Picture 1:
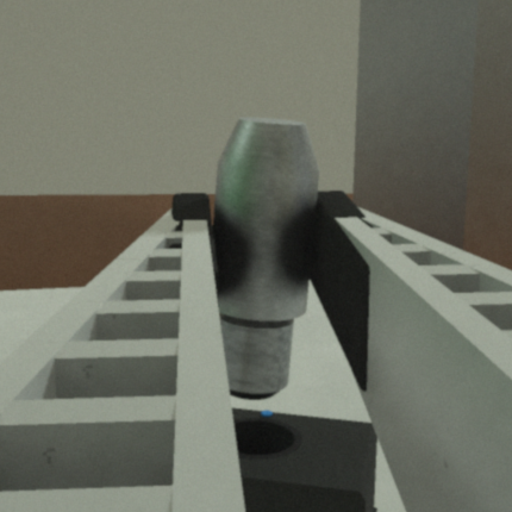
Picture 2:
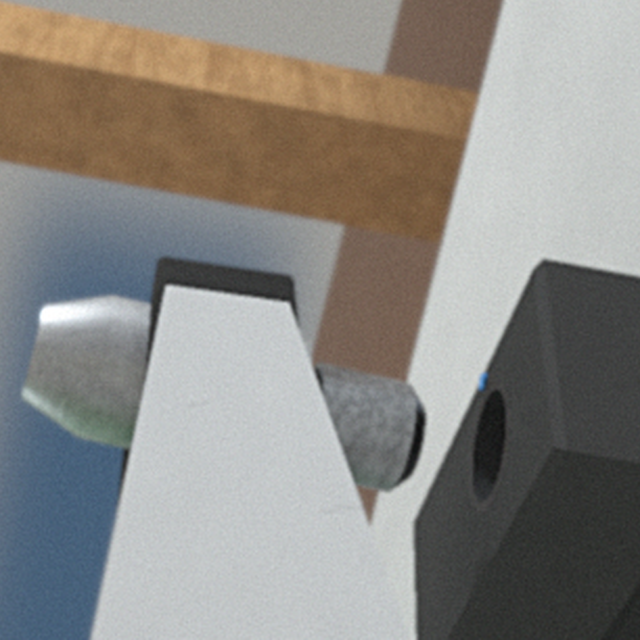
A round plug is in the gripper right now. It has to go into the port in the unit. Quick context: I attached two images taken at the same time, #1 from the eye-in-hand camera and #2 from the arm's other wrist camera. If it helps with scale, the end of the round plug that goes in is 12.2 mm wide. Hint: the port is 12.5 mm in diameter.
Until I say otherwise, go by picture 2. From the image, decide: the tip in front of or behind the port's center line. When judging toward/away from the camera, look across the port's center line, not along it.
behind

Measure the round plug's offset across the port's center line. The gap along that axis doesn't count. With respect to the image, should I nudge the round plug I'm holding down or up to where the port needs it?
up

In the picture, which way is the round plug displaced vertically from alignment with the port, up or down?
Down

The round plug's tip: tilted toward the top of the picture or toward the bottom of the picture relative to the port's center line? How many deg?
3° down

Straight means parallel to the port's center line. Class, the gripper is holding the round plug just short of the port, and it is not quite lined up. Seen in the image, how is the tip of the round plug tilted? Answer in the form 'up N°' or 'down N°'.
down 3°

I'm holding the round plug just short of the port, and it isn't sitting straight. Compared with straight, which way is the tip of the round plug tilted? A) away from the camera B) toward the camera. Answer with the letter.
A
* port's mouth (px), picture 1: [256, 437]
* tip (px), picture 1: [249, 389]
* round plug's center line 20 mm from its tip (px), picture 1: [259, 268]
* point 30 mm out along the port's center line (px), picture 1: [259, 257]
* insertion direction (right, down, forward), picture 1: [-0.02, 0.99, 0.17]
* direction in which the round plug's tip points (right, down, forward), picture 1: [-0.08, 0.98, 0.16]
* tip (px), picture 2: [413, 441]
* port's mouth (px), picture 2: [489, 445]
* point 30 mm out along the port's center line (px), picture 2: [223, 397]
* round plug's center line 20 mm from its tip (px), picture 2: [239, 400]
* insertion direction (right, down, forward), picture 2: [0.98, 0.18, 0.05]
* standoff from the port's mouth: 8.3 mm
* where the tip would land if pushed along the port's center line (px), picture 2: [486, 454]
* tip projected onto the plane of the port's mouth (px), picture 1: [248, 437]
